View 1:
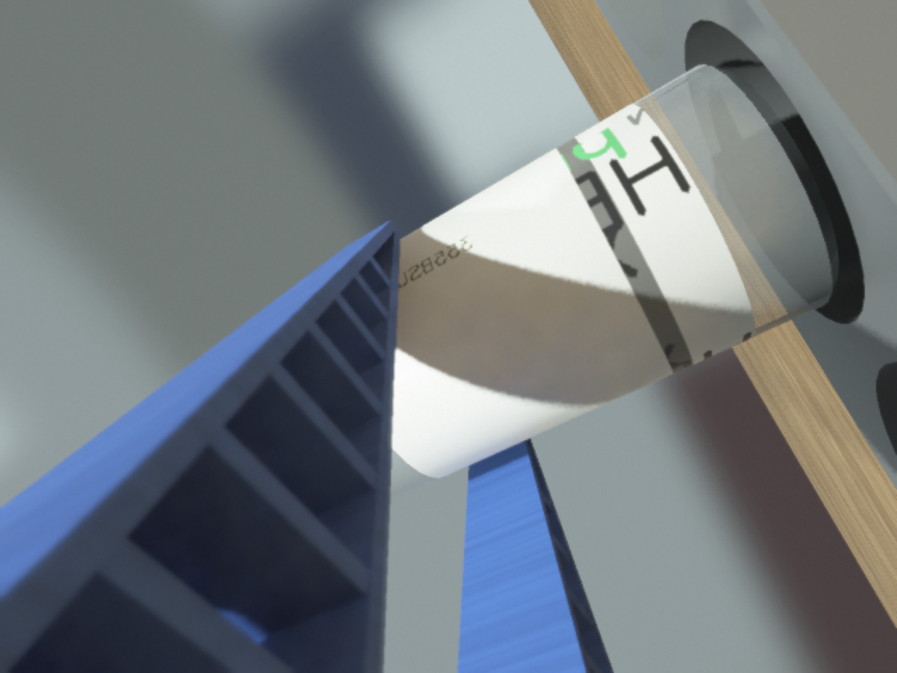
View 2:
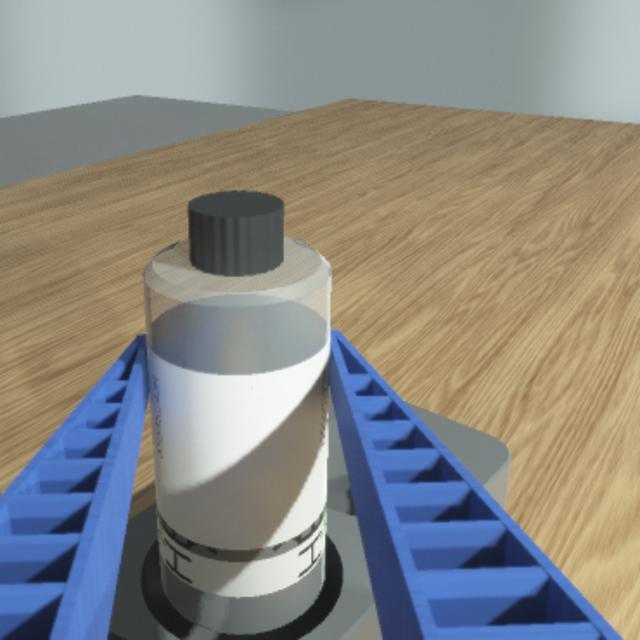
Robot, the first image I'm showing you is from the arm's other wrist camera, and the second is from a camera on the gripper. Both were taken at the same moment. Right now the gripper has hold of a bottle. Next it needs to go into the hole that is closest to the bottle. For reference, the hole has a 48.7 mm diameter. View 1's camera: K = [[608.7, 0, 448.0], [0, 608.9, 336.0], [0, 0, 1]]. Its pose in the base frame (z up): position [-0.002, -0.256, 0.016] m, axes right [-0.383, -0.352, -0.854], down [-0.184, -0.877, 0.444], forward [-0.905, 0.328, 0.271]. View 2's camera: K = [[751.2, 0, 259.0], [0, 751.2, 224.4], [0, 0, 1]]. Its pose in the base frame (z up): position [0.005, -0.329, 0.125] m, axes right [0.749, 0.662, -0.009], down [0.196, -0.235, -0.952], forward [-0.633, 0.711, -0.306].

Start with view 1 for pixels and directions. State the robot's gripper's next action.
It's lined up and straight, so push it straight in.
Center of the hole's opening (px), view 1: [762, 177]
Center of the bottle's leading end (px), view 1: [767, 181]
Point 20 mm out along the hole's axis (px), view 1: [636, 243]
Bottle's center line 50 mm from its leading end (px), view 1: [470, 335]
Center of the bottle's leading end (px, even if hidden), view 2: [243, 573]
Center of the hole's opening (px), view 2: [242, 568]
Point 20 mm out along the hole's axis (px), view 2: [240, 498]
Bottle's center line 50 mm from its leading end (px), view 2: [239, 388]
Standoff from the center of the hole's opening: 0.2 mm
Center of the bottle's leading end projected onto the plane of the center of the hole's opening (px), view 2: [243, 574]
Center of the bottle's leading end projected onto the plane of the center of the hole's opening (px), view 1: [768, 180]

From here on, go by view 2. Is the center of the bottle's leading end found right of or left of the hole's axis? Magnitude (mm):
Right, 0.2 mm

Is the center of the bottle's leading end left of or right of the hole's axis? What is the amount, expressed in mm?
Right, 0.2 mm
